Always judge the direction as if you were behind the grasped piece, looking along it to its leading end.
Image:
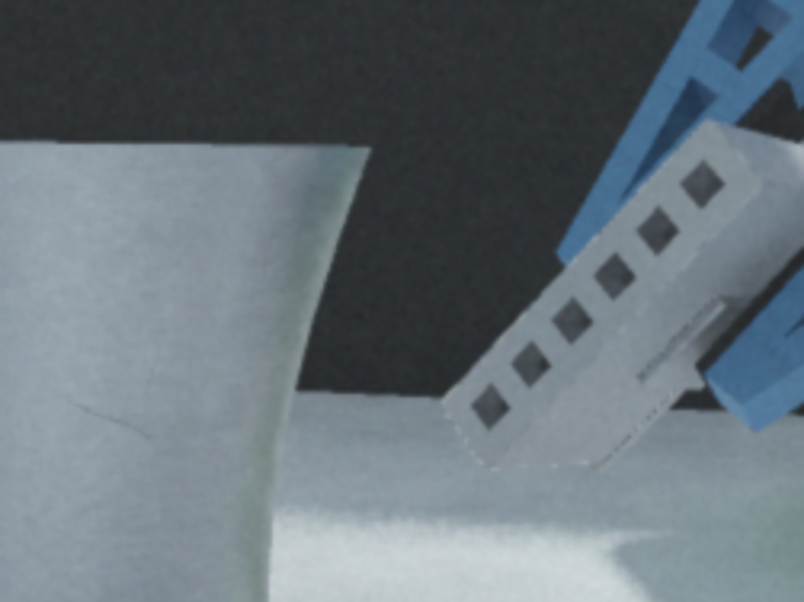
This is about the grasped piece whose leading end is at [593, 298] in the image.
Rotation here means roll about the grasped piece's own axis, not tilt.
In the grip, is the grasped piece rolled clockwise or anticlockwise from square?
Anticlockwise
